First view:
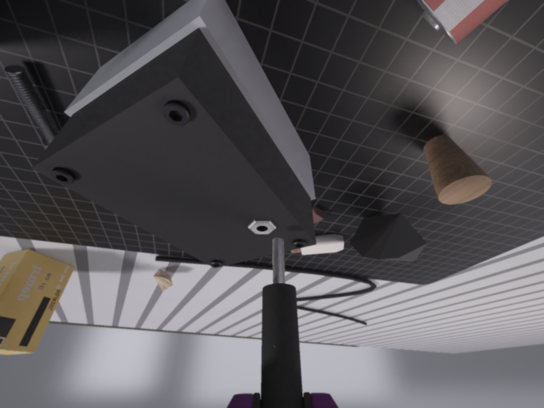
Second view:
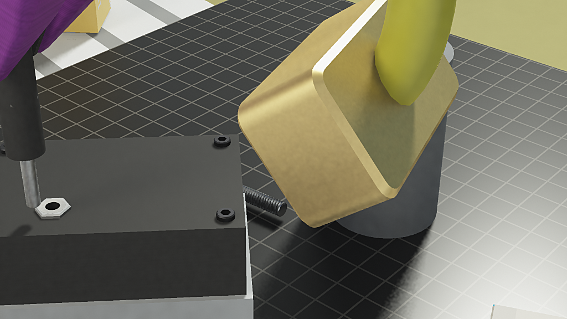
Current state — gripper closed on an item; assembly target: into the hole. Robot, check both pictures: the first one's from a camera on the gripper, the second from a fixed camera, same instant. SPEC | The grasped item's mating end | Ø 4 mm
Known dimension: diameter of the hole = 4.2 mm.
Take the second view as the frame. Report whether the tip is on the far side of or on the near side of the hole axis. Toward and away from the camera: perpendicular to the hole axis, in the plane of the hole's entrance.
near side
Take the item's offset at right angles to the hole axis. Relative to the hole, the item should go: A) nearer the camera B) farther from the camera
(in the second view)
B
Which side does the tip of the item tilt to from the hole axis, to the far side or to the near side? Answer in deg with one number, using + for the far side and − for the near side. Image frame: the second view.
0.0
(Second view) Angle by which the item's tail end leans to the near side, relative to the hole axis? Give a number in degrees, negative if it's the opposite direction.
0.0
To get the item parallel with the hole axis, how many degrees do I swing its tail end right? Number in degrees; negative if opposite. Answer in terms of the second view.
0.0
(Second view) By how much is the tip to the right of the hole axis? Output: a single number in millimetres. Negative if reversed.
-5.1
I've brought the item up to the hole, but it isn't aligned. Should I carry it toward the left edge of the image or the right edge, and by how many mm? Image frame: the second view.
The right edge, 5.1 mm
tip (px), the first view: (277, 238)
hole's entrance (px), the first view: (262, 228)
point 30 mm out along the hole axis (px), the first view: (260, 316)
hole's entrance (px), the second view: (52, 206)
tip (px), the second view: (34, 205)
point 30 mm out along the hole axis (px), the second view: (39, 115)
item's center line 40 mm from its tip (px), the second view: (14, 78)
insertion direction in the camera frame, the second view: [-0.01, 0.85, 0.52]
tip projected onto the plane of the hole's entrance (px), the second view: (35, 214)
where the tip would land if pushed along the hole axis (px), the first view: (277, 231)
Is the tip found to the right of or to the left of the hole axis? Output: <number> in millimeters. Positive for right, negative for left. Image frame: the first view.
+5.7
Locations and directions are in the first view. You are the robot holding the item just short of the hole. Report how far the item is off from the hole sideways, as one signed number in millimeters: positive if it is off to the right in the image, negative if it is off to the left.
+5.7 mm
